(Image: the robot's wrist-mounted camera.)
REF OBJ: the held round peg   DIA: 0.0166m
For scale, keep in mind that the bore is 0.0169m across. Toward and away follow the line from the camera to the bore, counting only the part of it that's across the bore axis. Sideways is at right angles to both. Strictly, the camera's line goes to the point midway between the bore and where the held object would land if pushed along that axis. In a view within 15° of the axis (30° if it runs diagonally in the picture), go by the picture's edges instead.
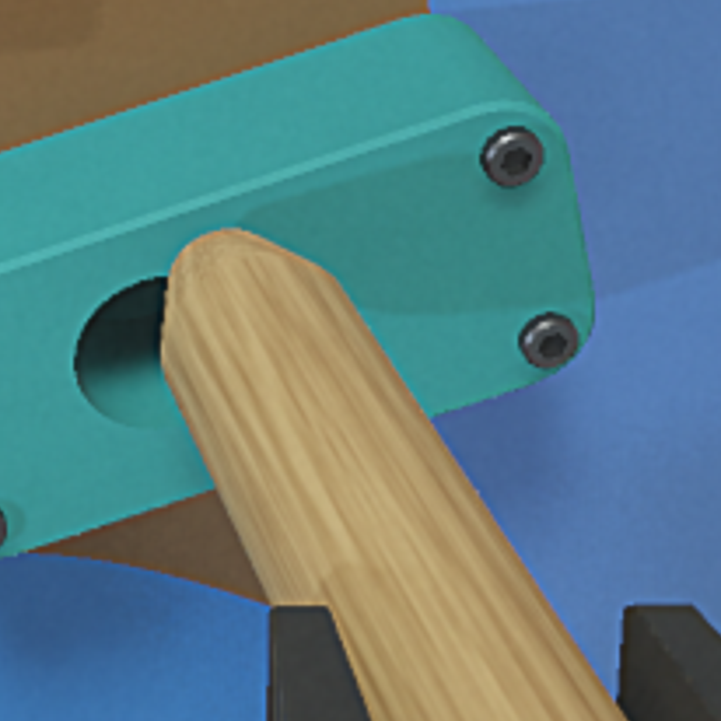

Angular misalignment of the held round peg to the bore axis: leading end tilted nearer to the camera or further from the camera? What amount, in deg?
nearer, 2.8°
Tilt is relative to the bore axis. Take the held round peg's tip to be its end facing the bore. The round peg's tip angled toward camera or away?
toward
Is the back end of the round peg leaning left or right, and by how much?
Right, 3.2°
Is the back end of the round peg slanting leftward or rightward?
It slants rightward.
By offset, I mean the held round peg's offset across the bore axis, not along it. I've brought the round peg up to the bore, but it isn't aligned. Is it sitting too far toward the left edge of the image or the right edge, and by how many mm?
The right edge, 7.4 mm
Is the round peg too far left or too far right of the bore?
right
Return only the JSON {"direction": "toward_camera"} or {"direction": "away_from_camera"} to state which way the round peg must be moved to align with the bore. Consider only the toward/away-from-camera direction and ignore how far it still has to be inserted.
{"direction": "away_from_camera"}
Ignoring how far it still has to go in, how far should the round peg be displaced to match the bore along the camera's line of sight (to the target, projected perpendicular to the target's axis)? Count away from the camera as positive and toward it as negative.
+8.2 mm
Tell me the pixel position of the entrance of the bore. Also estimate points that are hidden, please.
(164, 354)
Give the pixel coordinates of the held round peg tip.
(221, 277)
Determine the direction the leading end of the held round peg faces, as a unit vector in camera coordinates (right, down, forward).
[-0.20, -0.46, 0.86]
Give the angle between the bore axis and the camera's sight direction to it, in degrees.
35.6°
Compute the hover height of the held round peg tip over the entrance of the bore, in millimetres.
3.9 mm
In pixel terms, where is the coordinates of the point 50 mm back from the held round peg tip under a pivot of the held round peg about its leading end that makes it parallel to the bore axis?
(402, 679)
